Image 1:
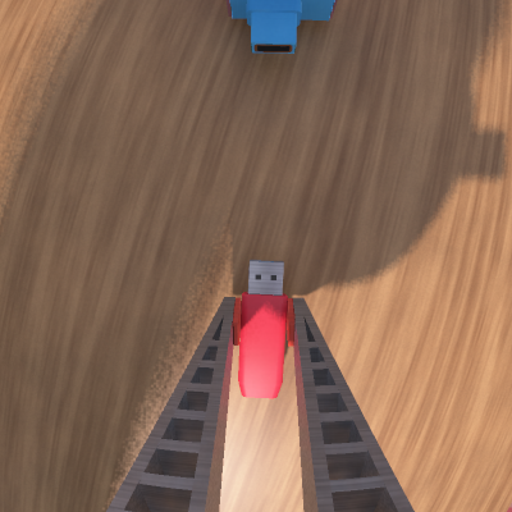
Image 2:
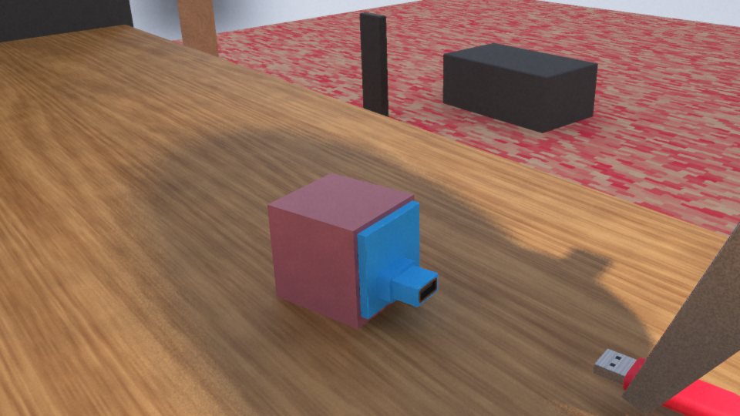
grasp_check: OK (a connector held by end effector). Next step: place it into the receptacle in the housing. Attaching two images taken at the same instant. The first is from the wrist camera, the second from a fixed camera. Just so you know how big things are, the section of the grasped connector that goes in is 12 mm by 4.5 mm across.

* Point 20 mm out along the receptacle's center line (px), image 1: (272, 98)
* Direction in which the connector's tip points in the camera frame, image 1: [0.05, -0.99, 0.16]
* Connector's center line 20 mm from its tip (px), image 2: (653, 381)
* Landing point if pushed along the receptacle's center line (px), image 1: (269, 52)
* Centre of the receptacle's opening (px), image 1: (273, 48)
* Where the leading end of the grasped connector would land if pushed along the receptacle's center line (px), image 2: (426, 299)
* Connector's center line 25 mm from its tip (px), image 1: (263, 328)
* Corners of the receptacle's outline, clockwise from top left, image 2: (420, 291), (435, 279), (435, 288), (420, 301)
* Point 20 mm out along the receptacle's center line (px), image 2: (468, 303)
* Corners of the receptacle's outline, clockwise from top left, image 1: (256, 45), (290, 46), (289, 51), (257, 50)

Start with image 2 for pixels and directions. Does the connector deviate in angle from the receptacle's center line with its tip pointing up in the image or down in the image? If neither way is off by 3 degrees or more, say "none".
none

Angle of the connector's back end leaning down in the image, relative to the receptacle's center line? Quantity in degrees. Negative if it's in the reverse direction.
2
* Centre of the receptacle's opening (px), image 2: (428, 290)
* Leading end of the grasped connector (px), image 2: (600, 360)
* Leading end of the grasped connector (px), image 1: (266, 260)

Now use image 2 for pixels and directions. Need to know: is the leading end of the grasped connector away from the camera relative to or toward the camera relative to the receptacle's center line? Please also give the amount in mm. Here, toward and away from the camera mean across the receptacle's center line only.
1.3 mm away

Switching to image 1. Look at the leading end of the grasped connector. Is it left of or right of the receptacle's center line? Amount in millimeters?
1.4 mm left

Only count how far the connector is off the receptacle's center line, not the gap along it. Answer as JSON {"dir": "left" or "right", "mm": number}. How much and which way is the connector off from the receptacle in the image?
{"dir": "left", "mm": 1.4}

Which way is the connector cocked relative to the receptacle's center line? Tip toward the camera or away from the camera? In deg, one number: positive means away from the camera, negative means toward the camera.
-1

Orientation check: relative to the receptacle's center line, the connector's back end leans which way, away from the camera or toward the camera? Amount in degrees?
1 degree away

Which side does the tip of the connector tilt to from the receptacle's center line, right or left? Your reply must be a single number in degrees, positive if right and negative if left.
2

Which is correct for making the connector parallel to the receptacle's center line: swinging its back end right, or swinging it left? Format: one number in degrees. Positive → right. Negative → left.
2
